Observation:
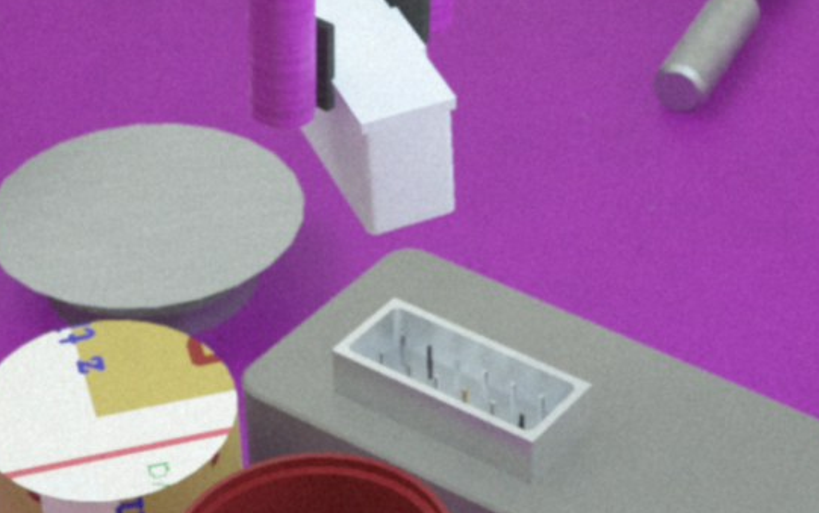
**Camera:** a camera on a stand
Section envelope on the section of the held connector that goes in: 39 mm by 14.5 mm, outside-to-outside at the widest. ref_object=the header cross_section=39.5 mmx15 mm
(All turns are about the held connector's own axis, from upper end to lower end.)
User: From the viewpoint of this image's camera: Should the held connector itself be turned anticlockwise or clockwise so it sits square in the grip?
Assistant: anticlockwise

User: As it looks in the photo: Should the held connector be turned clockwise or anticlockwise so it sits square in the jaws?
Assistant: anticlockwise

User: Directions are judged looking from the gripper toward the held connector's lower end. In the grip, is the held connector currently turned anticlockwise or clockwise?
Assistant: clockwise
